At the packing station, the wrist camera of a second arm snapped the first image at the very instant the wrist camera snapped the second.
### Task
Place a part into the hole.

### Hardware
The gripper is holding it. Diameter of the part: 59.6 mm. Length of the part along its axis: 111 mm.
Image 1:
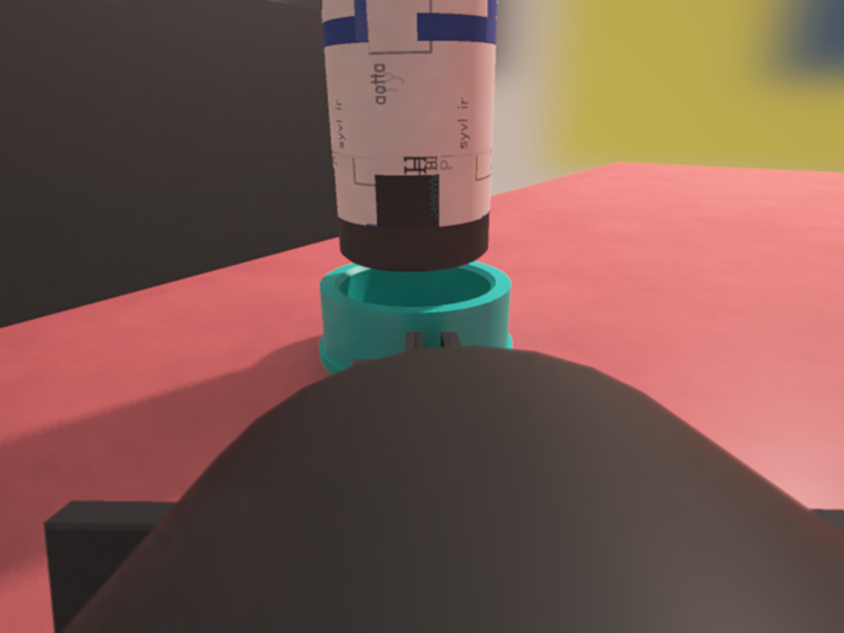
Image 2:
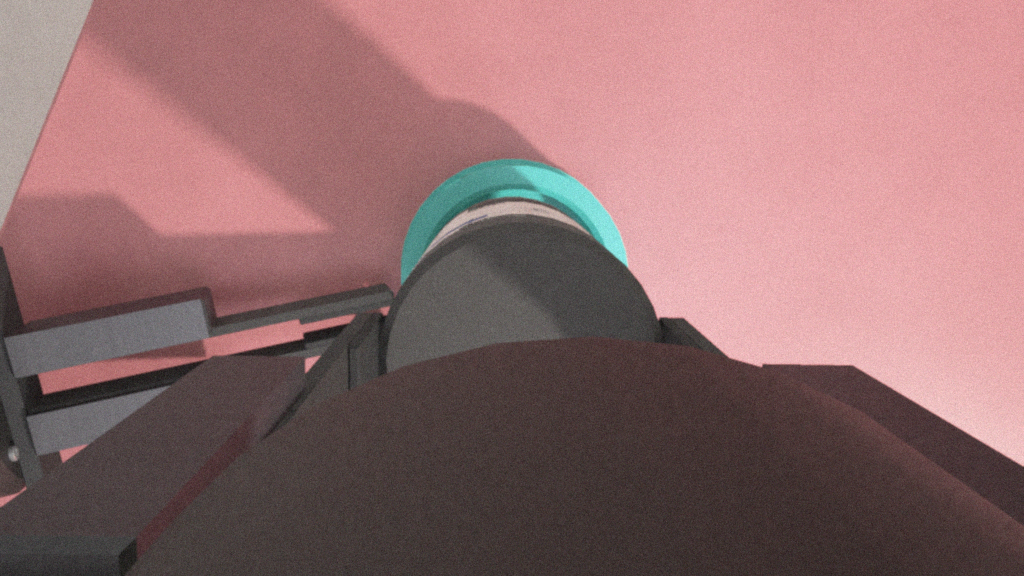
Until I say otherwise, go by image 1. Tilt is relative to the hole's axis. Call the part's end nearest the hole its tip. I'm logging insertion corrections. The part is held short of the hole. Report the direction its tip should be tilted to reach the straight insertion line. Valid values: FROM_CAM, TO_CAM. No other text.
TO_CAM
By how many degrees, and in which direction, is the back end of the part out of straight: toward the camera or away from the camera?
2°, toward the camera
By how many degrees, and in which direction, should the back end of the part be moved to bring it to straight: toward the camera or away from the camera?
2°, away from the camera
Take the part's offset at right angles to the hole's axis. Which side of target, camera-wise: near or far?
Near.
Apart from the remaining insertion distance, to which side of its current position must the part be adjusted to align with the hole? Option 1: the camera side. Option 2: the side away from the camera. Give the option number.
2
